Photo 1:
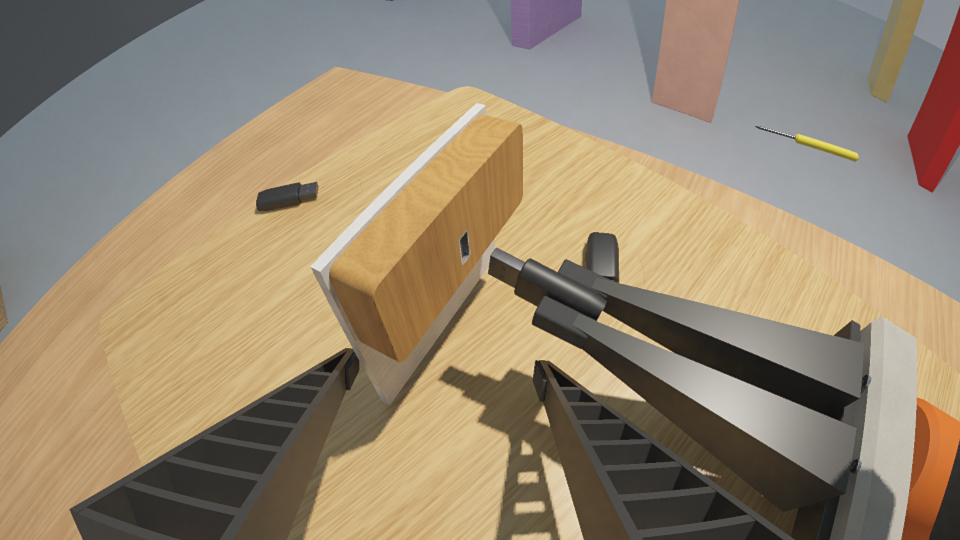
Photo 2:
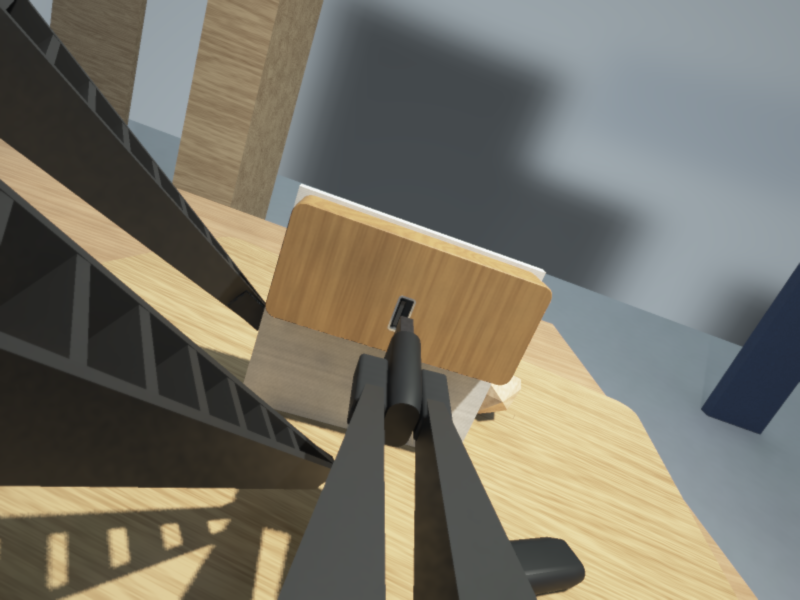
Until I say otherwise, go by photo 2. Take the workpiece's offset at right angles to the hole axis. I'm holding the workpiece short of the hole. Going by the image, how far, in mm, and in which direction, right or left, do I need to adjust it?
0.7 mm, right
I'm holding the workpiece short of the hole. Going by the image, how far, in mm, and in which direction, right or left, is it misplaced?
0.7 mm, left
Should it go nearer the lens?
Yes
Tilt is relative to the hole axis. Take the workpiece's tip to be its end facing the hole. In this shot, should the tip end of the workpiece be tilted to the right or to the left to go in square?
It should be tilted to the left.
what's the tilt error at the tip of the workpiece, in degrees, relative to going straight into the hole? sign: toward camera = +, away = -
+9°
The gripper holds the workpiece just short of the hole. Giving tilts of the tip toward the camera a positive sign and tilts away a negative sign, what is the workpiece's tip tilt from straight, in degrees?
+9°
